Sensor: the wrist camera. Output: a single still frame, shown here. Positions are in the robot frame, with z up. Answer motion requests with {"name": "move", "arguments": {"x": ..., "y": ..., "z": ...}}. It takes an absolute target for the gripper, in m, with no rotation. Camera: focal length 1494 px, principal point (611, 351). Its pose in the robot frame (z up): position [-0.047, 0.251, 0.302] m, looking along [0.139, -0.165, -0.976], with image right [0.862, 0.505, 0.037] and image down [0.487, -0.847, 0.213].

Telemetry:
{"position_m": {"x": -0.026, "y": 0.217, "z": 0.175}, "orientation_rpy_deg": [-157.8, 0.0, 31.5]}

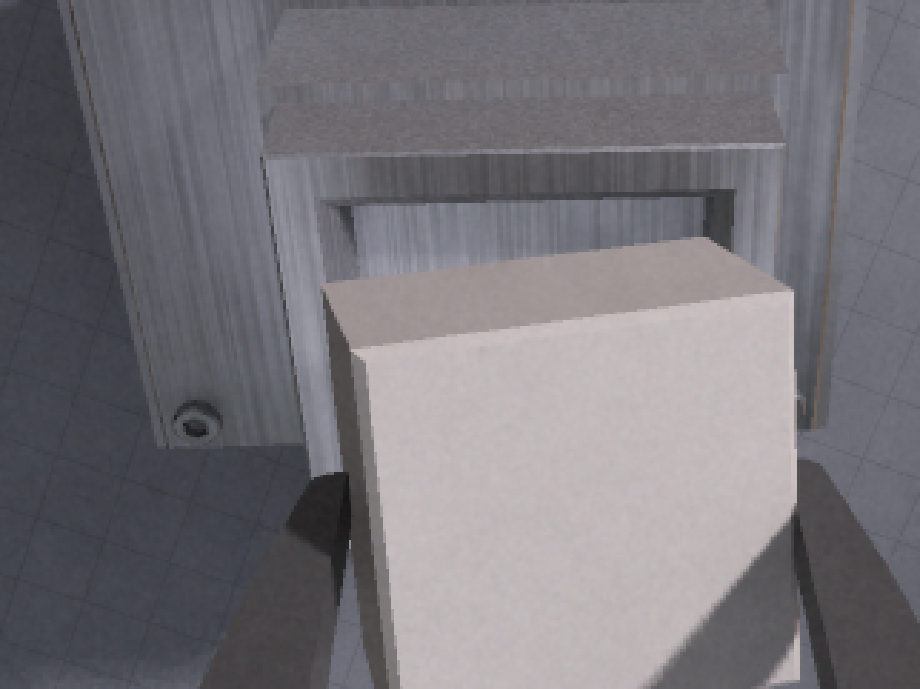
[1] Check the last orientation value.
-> [-157.8, 0.0, 31.5]

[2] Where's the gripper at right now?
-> {"x": -0.026, "y": 0.217, "z": 0.175}

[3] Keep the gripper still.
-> {"name": "move", "arguments": {"x": -0.026, "y": 0.217, "z": 0.175}}

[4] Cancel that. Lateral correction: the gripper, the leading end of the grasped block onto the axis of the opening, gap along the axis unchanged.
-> {"name": "move", "arguments": {"x": -0.023, "y": 0.211, "z": 0.172}}
